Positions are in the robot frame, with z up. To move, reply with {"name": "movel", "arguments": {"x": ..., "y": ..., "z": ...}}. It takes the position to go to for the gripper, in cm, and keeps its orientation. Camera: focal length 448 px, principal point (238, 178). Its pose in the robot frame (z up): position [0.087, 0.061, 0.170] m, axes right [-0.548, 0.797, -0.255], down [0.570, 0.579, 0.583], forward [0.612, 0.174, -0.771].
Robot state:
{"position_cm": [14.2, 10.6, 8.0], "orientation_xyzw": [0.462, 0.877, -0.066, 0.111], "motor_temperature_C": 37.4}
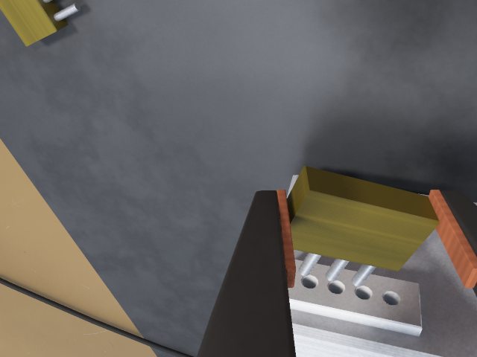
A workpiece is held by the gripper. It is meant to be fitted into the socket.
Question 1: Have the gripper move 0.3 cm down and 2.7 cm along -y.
{"name": "movel", "arguments": {"x": 14.2, "y": 7.9, "z": 7.7}}
